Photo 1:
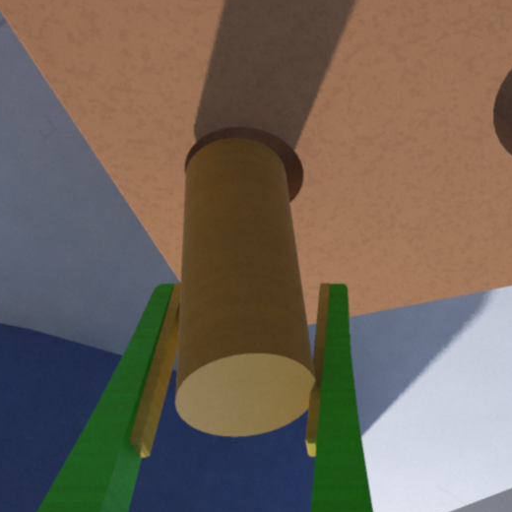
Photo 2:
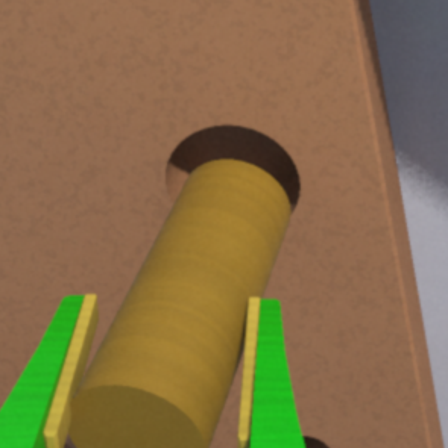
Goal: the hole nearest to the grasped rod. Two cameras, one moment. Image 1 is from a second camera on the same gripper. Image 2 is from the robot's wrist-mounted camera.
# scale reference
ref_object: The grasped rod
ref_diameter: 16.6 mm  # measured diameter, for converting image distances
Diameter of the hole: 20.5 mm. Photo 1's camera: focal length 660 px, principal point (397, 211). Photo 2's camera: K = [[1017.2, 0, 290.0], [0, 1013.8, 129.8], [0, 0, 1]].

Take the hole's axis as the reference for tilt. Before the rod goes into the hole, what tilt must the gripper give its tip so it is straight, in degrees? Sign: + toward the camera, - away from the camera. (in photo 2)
-4°
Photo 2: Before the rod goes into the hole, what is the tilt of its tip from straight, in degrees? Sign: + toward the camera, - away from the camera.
+4°
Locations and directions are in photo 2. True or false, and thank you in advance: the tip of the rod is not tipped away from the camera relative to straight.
True
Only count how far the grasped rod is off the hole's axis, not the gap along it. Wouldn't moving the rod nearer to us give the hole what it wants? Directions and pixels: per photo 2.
Yes
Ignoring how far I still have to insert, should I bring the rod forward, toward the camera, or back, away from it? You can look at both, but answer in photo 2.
I should bring it forward.
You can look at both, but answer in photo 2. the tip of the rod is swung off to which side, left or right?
right
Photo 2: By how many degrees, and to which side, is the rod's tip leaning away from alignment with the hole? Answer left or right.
7 degrees, right
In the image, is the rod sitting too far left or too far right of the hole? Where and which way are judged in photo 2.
Right
